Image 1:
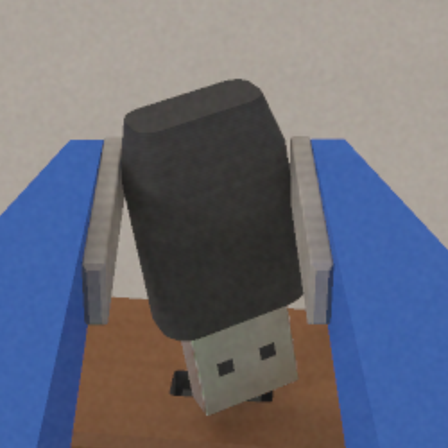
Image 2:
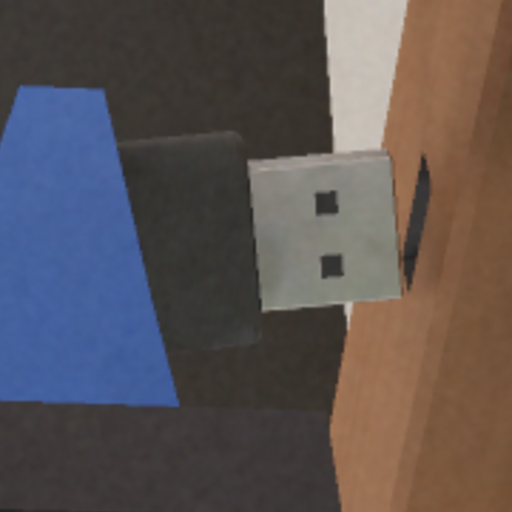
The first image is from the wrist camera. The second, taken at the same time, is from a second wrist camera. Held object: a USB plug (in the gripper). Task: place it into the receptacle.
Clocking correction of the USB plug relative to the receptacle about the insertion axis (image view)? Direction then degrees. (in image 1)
CW 29 deg
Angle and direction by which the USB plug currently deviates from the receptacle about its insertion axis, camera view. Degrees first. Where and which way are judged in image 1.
29° counterclockwise
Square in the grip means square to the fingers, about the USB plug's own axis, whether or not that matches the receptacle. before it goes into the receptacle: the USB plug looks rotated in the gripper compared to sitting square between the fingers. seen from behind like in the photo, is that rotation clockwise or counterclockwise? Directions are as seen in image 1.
counterclockwise
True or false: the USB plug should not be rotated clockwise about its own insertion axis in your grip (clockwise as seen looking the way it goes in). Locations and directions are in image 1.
False
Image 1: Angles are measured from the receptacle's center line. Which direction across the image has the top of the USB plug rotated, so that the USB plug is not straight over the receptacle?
Left
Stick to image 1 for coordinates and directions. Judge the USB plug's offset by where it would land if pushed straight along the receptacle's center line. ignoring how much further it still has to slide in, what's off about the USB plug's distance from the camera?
it's too close
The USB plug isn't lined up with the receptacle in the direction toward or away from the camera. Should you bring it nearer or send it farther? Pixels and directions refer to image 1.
Farther
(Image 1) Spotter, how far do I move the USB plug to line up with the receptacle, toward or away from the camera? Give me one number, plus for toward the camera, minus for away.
-4 mm
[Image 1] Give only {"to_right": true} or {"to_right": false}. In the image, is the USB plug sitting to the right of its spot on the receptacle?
{"to_right": true}
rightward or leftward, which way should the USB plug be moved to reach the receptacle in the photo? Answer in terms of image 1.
leftward
